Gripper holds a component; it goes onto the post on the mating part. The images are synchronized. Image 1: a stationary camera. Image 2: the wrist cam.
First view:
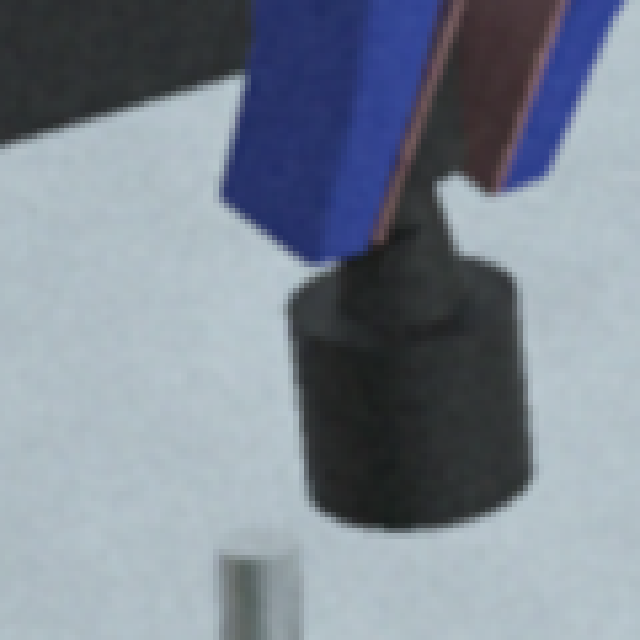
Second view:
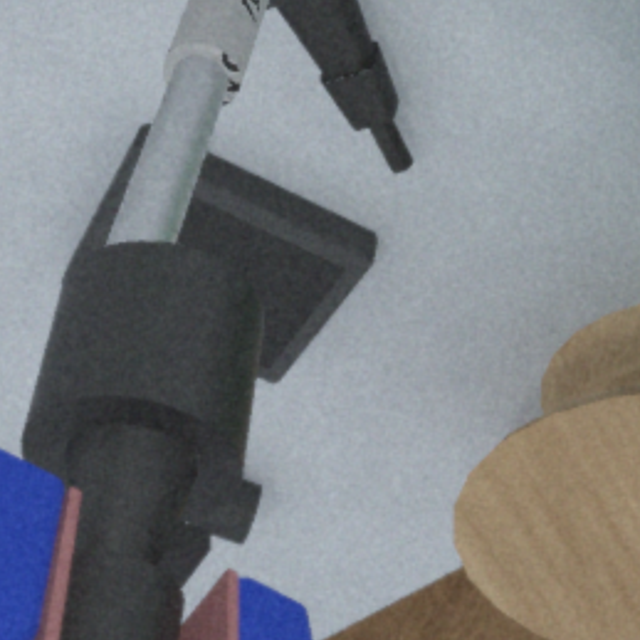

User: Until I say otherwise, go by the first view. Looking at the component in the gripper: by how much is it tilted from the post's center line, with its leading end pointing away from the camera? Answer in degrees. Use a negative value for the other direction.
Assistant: +4
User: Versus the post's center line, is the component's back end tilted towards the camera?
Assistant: yes
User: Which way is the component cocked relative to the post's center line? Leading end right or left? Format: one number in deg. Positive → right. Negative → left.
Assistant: +4
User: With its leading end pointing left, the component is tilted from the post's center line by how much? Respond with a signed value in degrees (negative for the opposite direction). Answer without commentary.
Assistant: -4
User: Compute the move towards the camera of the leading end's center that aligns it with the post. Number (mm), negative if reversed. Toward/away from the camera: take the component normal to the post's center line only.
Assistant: -12.1
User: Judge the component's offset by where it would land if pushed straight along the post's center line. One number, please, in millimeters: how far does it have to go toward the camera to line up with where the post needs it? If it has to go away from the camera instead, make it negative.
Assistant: -12.1 mm
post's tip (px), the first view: [258, 541]
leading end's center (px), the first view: [421, 482]
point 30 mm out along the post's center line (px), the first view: [246, 224]
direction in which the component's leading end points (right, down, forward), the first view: [-0.01, 0.91, 0.42]
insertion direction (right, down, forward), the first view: [-0.06, 0.94, 0.34]
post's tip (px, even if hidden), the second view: [108, 333]
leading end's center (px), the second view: [162, 309]
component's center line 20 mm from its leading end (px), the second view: [126, 486]
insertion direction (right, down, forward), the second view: [0.21, -0.72, 0.66]
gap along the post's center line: 10.1 mm
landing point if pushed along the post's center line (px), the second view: [186, 237]
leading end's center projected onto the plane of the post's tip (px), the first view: [424, 588]
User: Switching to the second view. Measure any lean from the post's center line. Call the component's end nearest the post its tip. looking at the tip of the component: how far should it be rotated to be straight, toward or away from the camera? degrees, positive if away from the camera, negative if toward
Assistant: +2°
